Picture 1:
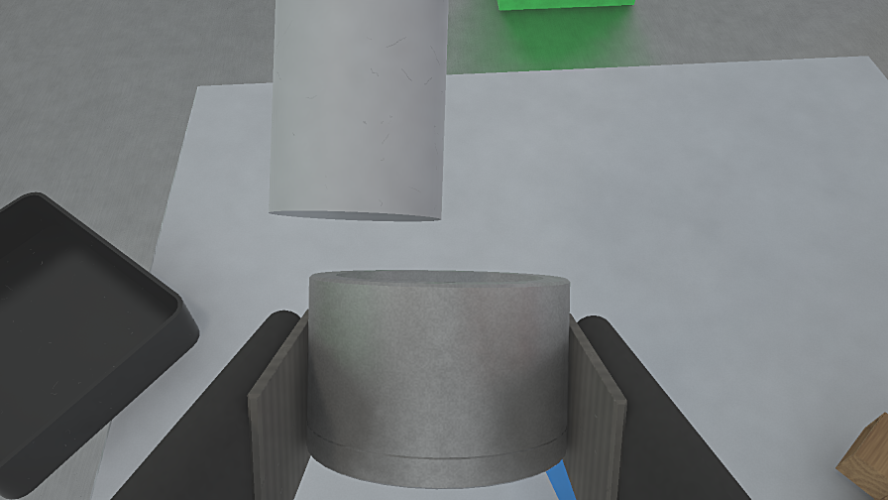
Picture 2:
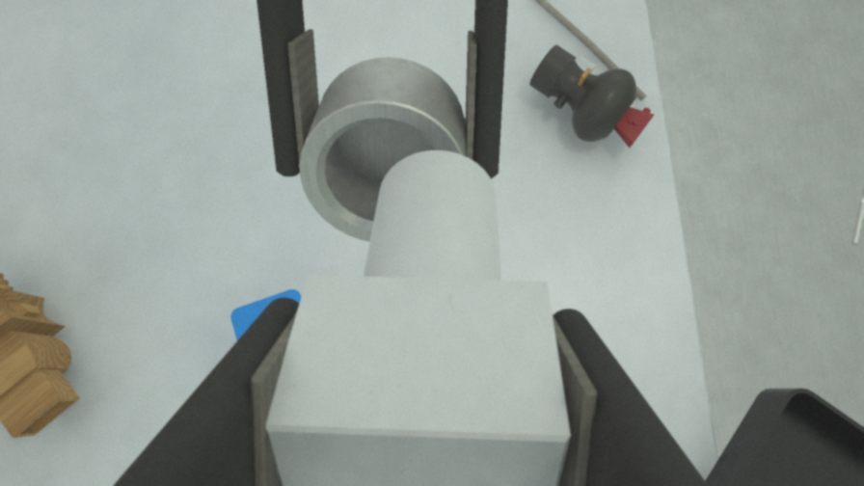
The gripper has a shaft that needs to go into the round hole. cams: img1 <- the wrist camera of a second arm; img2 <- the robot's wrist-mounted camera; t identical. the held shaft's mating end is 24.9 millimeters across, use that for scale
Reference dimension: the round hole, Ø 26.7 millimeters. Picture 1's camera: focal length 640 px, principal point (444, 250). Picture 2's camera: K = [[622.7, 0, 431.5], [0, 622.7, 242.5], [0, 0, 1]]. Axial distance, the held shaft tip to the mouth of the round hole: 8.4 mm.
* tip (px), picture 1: (356, 216)
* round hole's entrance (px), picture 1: (439, 275)
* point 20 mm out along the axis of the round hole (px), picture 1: (442, 138)
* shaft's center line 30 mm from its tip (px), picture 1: (363, 12)
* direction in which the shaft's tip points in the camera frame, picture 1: [-0.03, 1.00, 0.00]
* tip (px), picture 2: (437, 201)
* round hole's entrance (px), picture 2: (383, 179)
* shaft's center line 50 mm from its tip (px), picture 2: (425, 391)
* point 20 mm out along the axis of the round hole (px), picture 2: (374, 232)
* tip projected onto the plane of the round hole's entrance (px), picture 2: (438, 180)
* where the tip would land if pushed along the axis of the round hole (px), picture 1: (355, 274)

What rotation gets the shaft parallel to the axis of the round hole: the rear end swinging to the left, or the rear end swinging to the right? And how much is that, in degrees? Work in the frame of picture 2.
right, 0.8 degrees

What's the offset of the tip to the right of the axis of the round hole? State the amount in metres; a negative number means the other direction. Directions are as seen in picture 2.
0.0123

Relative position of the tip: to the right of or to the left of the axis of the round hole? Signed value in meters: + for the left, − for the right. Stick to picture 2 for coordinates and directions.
-0.0123

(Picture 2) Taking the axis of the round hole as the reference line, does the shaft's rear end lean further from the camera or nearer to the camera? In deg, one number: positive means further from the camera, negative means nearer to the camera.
0.9
